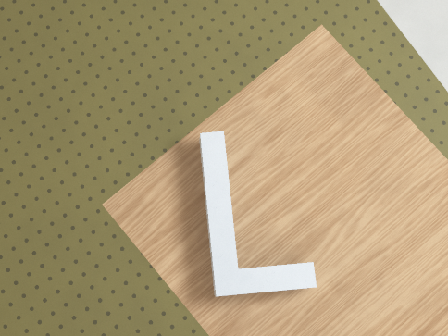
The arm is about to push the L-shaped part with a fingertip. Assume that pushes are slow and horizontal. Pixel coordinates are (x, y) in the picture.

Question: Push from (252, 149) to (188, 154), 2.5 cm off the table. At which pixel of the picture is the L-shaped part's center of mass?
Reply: (236, 233)

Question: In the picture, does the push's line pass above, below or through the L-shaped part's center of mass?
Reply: Above it

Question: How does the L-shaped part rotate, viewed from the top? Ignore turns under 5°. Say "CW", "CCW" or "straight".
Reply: CCW
